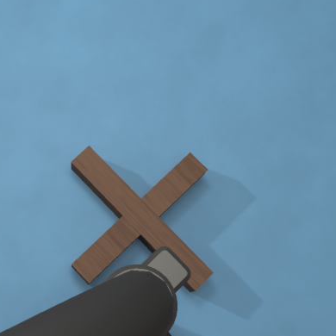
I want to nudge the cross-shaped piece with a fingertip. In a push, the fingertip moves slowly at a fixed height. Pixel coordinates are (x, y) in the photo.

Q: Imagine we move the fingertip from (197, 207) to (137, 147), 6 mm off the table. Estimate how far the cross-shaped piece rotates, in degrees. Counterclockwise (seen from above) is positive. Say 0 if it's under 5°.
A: 42
